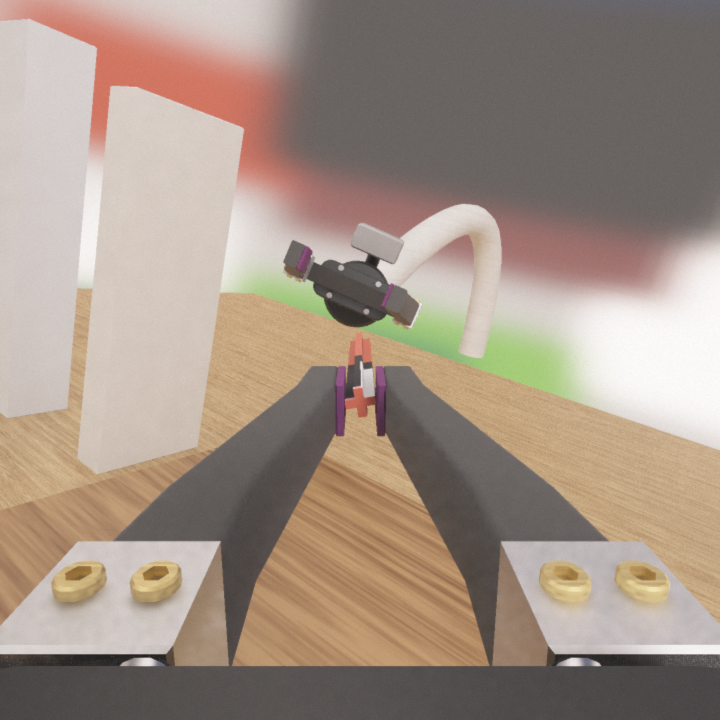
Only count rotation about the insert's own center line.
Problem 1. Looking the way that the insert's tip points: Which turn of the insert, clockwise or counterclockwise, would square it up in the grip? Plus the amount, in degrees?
10° clockwise
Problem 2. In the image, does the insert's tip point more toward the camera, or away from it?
away
